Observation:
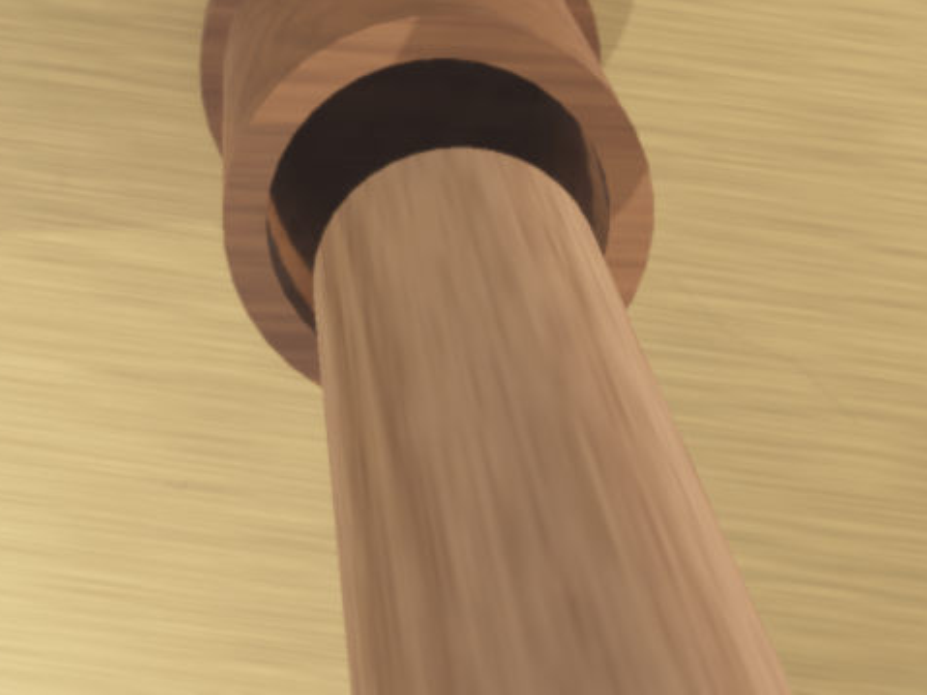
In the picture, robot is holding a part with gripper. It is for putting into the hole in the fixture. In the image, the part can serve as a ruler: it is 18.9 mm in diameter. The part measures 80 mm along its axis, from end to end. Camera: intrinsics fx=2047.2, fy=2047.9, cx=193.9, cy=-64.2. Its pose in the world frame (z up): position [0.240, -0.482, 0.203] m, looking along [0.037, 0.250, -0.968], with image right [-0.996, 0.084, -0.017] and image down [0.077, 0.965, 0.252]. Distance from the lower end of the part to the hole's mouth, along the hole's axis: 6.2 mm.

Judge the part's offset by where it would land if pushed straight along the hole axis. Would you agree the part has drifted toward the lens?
No
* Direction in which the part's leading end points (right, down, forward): [0.02, -0.25, 0.97]
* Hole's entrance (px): [437, 221]
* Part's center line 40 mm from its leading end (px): [548, 639]
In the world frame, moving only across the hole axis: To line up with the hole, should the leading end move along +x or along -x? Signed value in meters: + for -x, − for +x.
-0.0005
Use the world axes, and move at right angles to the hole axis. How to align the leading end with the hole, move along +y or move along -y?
-y
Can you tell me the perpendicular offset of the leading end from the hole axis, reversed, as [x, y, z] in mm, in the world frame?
[0.5, -1.8, 0.0]
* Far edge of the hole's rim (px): [476, 373]
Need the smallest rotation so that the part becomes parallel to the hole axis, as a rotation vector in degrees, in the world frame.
[0, 0, 0]
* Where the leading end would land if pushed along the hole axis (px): [446, 245]
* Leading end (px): [456, 283]
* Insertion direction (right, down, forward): [0.02, -0.25, 0.97]
